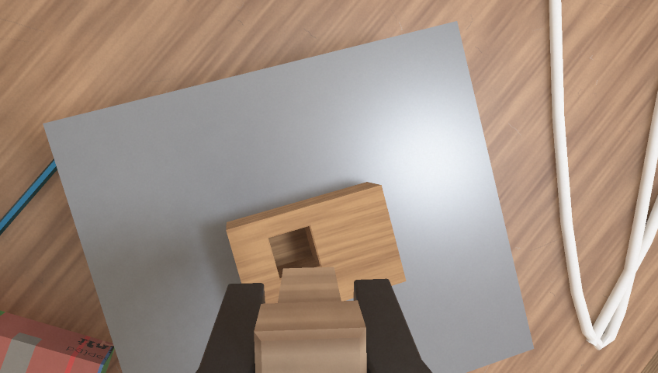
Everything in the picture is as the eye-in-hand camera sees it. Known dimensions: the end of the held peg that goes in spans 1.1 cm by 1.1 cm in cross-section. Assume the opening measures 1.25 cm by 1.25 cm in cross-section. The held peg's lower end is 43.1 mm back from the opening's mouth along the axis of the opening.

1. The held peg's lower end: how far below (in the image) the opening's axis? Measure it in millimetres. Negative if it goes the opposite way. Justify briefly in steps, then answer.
Tip at (309, 291), opening at (294, 252)
Gap along the axis ≈ 43.1 mm
Pushed straight in, it lands at (289, 255)
Its miss has a component of 2.8 px down in the image
Scale that way ≈ 3.37 px/mm
Offset = 2.8 / 3.37 = 0.8 mm
So: 0.8
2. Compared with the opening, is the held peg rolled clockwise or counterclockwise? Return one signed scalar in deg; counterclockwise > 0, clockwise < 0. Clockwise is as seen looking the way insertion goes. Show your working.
Across its tip, its midline runs from (287, 292) to (330, 290)
Matched to the opening, that would run from (288, 297) to (330, 285)
So it's rolled about 14° clockwise
So: -14
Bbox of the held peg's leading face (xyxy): [286, 269, 331, 313]
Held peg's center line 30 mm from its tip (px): (310, 343)
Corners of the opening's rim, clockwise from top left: (268, 238), (309, 226), (320, 266), (279, 278)
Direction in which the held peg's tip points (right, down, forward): [-0.04, -0.10, 0.99]
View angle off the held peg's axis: 16 degrees
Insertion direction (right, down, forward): [-0.17, -0.06, 0.98]
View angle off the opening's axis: 12 degrees
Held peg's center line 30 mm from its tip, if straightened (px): (334, 336)
